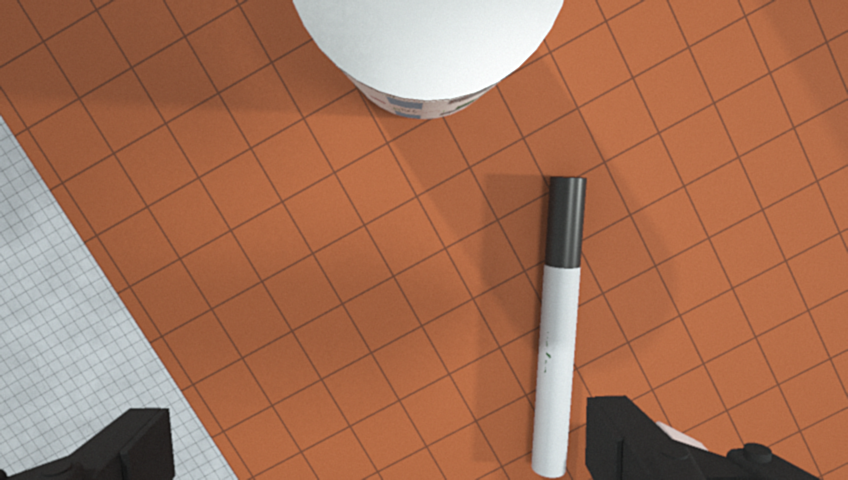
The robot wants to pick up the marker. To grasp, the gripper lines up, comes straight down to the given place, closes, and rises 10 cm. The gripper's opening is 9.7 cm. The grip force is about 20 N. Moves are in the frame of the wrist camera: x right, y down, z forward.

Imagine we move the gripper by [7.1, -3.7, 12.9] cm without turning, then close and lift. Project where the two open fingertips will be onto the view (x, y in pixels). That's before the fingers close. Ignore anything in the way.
[450, 262] and [662, 257]

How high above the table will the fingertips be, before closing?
0.8 cm

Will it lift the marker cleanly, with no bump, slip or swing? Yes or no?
Yes

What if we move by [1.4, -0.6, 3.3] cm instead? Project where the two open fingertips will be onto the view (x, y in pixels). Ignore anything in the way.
[268, 383] and [600, 374]

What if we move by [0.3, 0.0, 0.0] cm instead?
[184, 441] and [596, 430]

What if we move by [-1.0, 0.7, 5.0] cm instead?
[209, 409] and [512, 401]

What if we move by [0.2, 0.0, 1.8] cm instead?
[211, 417] and [574, 408]
